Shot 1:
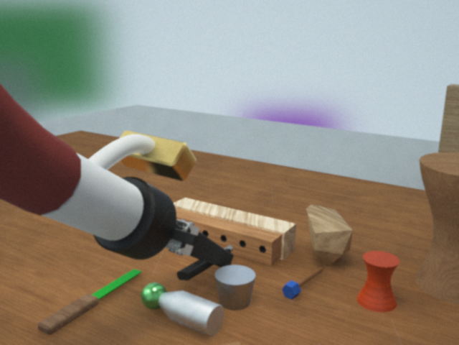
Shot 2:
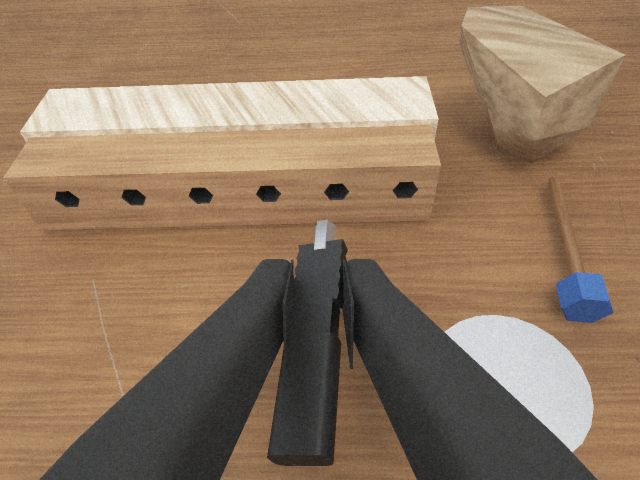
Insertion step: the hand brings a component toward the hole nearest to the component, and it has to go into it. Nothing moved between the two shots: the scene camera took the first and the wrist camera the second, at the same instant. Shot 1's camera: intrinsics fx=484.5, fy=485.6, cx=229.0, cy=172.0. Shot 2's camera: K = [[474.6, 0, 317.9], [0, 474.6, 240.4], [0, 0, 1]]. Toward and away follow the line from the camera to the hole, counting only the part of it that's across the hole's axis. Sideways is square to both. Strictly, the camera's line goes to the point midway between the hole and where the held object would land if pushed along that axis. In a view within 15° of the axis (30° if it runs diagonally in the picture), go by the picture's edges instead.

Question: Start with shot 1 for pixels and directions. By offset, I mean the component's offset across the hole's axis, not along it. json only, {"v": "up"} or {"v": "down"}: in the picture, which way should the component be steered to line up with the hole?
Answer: {"v": "down"}
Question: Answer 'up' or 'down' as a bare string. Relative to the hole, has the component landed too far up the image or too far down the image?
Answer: up
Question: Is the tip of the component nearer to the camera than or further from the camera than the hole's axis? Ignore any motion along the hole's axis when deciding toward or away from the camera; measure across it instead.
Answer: Further
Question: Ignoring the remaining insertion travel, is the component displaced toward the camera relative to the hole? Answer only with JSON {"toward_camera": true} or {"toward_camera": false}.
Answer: {"toward_camera": false}
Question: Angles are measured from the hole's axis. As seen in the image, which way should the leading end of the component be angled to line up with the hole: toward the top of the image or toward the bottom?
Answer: top
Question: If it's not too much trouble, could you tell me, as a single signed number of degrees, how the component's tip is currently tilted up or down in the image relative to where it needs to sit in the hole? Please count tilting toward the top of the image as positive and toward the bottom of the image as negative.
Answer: -3°
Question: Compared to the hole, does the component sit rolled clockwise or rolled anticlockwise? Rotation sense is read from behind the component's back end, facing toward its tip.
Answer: Anticlockwise
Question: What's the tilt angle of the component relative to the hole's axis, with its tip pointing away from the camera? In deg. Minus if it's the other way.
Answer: -4
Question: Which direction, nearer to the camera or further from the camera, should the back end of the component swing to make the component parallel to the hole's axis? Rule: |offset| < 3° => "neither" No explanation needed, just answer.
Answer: Nearer
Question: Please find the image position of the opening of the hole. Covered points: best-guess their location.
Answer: (242, 243)
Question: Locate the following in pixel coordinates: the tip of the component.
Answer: (230, 248)
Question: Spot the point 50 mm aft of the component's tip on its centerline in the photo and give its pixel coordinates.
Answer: (199, 266)
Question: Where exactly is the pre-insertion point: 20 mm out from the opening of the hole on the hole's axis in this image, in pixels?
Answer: (232, 250)
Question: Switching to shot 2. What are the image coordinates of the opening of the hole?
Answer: (336, 192)
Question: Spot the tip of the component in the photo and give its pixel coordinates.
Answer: (325, 226)
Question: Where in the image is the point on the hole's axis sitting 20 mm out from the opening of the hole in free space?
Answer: (338, 233)
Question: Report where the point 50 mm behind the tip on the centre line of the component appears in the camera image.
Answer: (310, 364)
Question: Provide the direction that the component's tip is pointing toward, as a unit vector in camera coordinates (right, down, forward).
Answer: [0.09, -0.76, 0.64]
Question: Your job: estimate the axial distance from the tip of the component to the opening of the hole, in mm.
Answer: 17.1 mm
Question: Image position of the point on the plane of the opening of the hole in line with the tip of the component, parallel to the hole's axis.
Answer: (324, 191)
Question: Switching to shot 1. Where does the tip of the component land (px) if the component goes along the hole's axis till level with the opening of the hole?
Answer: (239, 242)
